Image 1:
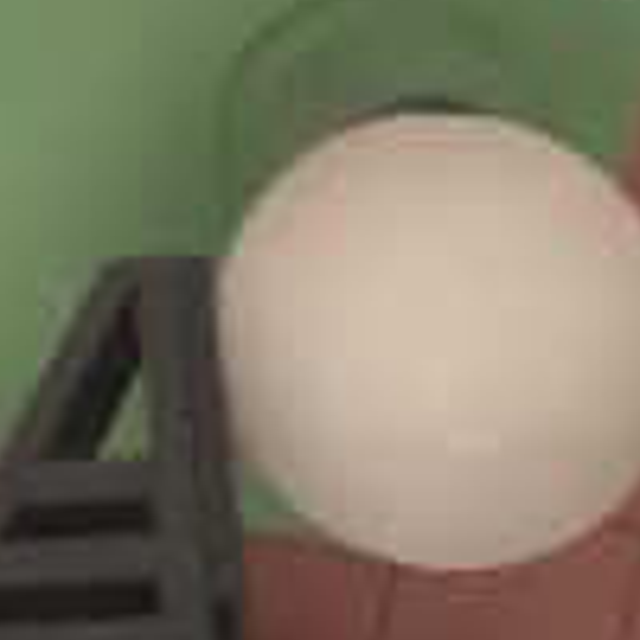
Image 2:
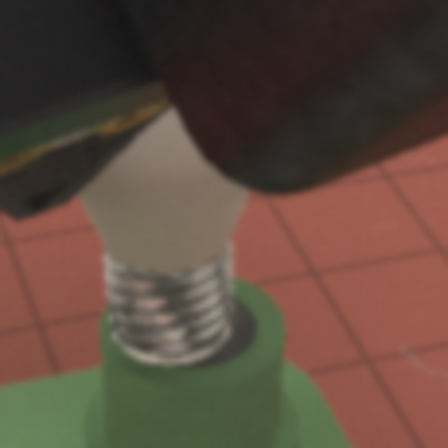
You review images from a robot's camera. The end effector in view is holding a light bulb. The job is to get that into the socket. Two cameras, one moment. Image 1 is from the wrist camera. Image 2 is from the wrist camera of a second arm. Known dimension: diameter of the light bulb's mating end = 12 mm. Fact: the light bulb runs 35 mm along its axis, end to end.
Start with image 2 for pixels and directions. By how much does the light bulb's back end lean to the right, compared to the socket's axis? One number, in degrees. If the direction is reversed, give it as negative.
-2

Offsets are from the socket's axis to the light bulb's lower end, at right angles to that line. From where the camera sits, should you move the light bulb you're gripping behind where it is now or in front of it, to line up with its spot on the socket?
Behind

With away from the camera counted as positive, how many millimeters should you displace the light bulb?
1 mm

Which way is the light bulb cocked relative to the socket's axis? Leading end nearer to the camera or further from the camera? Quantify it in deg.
3 deg further

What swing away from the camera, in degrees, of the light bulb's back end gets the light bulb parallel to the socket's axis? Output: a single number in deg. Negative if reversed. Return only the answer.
+3
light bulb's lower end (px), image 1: (383, 203)
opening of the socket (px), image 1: (422, 198)
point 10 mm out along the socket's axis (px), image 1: (455, 239)
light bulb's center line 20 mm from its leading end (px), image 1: (426, 304)
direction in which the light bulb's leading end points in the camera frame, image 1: [0.15, -0.20, 0.97]
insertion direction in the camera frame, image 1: [0.10, -0.18, 0.98]
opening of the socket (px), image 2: (192, 325)
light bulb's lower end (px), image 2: (171, 327)
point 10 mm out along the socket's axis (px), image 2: (193, 243)
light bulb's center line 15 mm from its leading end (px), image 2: (165, 203)
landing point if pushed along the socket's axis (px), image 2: (171, 334)
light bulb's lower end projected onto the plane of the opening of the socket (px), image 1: (381, 200)
